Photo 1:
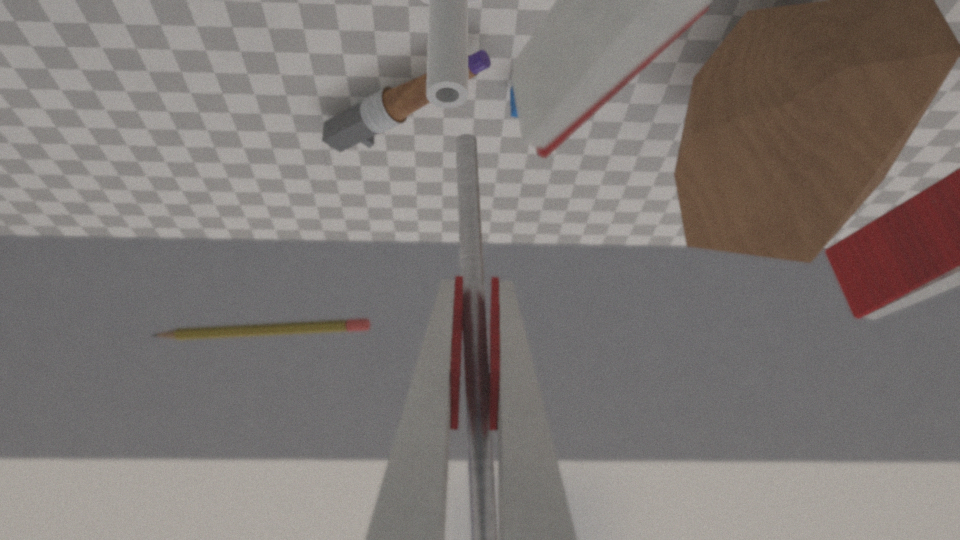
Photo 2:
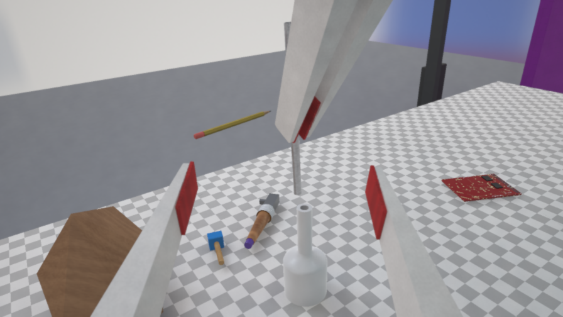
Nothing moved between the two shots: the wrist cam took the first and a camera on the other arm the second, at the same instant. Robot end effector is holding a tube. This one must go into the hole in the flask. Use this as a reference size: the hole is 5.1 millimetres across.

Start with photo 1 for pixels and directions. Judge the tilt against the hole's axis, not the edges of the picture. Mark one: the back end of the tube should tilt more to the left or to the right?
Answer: left
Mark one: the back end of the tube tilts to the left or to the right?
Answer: right
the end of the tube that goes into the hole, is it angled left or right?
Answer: left
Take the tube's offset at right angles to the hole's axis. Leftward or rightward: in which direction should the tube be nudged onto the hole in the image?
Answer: Leftward
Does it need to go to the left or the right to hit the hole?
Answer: left
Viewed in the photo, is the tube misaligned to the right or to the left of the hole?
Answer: Right
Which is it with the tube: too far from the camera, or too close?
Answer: Too far from the camera, 0.8 mm.
